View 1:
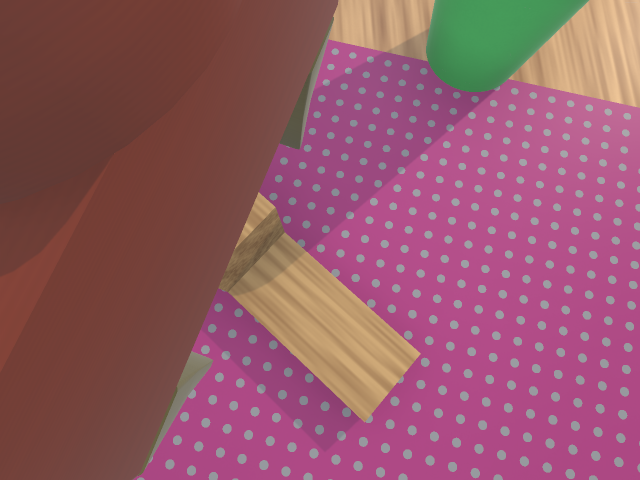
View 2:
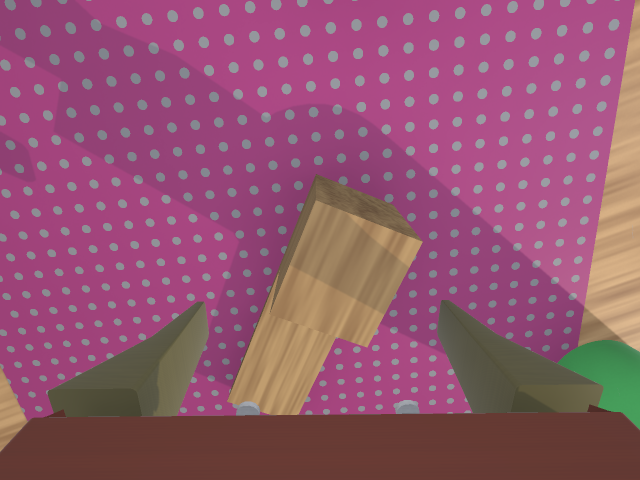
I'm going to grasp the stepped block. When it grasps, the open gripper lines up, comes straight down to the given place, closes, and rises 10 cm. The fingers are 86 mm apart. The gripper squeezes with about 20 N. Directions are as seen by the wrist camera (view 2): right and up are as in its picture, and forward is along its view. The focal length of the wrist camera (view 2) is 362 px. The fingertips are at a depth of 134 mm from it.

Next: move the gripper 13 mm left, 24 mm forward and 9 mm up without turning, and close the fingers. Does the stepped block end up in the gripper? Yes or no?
Yes

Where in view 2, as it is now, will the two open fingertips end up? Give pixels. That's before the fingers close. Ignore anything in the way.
[193, 286] and [390, 284]
